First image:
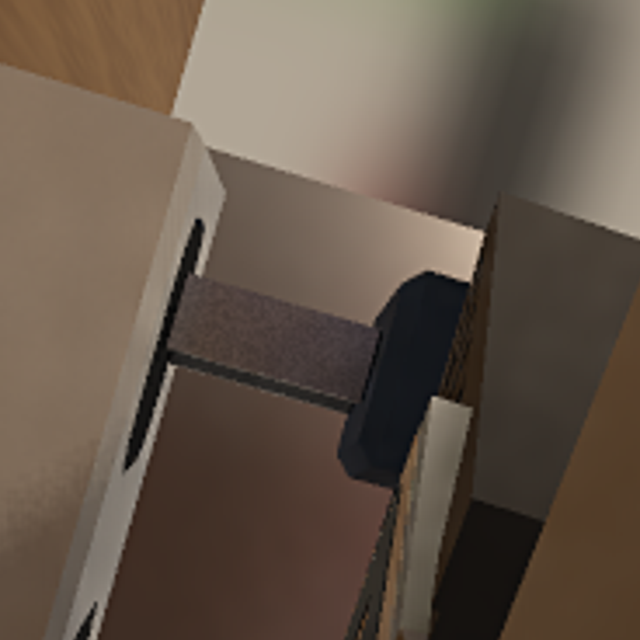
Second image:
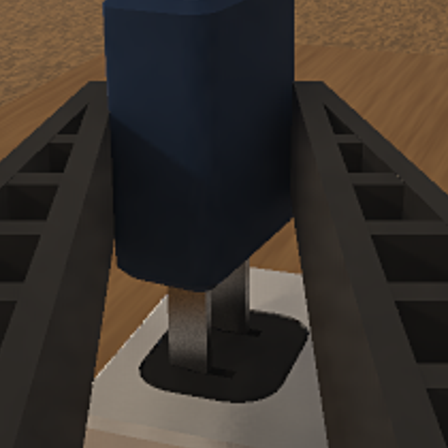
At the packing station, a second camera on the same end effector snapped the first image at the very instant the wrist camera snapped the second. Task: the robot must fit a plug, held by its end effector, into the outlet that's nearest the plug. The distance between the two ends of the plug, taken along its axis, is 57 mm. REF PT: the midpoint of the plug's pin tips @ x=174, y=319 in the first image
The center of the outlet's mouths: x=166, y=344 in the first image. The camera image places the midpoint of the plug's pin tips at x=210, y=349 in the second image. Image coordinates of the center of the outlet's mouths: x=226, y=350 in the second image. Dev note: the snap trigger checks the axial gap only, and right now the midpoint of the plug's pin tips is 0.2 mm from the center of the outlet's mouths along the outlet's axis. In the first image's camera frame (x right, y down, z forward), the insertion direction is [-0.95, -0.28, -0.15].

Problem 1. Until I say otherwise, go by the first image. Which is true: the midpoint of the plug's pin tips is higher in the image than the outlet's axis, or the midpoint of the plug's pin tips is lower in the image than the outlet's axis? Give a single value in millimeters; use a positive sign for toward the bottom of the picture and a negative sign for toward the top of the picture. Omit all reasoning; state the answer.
-2
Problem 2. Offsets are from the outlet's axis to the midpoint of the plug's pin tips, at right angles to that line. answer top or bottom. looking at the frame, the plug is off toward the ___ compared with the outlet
top
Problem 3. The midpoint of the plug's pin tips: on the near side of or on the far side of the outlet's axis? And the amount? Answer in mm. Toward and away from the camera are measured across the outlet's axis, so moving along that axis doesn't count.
1 mm to the near side
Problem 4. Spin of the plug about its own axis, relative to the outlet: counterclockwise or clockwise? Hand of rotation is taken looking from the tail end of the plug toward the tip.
Clockwise
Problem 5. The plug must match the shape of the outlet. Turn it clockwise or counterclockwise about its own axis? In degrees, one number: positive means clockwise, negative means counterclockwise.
-8
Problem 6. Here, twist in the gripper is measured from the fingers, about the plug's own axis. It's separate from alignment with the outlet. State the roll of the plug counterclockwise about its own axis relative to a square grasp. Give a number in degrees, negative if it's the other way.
-28
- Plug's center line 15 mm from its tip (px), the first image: x=345, y=369
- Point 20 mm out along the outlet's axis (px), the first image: x=391, y=409
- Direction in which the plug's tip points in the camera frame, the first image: [-0.95, -0.28, -0.15]
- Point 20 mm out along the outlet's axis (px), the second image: x=224, y=230
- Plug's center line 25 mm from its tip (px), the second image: x=207, y=197
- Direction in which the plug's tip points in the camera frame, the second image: [0.02, 0.94, 0.35]
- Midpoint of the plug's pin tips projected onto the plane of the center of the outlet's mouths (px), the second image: x=210, y=349
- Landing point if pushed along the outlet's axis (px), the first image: x=173, y=318
